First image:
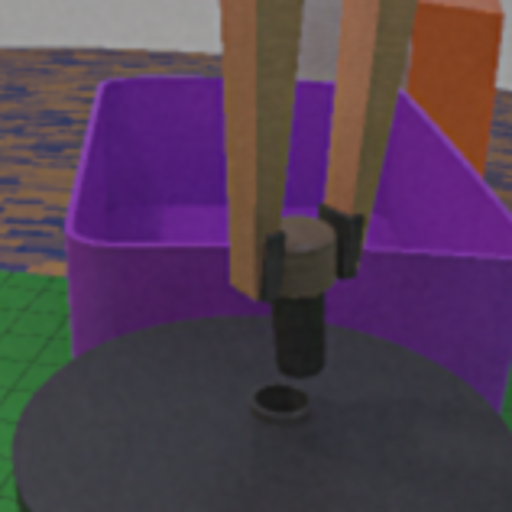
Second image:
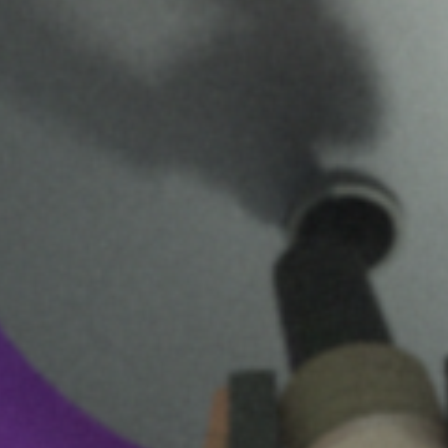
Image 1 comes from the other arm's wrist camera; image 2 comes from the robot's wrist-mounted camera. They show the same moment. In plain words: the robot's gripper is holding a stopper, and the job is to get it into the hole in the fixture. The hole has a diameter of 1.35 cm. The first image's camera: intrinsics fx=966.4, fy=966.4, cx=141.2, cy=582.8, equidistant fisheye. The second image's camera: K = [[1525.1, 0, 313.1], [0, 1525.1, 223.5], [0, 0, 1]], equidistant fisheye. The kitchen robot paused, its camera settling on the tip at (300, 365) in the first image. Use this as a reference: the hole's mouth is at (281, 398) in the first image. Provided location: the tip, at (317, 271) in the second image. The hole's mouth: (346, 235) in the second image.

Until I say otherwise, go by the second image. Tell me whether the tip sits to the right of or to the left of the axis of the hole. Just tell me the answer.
left

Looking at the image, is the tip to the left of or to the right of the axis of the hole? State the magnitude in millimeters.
left, 4 mm

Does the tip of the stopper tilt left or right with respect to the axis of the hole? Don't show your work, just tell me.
left

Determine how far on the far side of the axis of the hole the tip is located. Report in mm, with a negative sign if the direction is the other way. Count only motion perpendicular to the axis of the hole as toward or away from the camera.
-2

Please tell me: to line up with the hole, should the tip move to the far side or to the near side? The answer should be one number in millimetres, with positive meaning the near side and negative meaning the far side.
-2
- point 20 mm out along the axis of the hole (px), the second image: (359, 333)
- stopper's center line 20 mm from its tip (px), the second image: (348, 379)
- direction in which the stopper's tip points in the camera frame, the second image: [-0.18, -0.61, 0.77]
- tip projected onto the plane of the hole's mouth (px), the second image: (313, 230)
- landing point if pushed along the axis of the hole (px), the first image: (297, 396)
